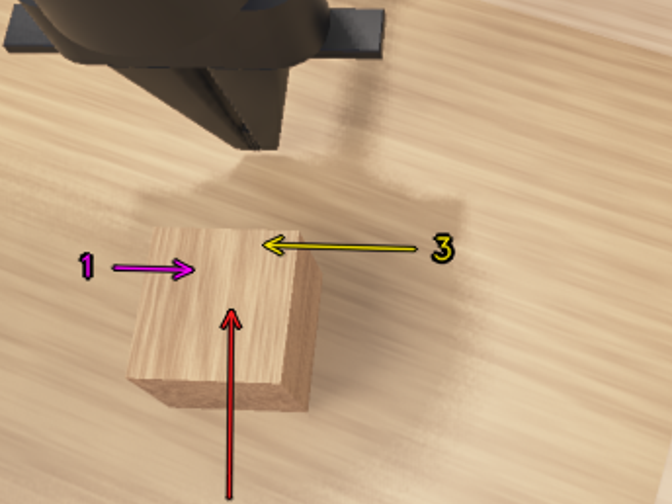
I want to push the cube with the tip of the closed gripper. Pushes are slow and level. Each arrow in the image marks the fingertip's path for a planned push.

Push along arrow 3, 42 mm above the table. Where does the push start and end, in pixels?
From (414, 249) to (265, 245)

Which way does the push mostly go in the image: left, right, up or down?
left

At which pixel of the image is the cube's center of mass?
(232, 321)

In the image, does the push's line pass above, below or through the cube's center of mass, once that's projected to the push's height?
Above it

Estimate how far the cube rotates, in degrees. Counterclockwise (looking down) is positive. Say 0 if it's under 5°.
25
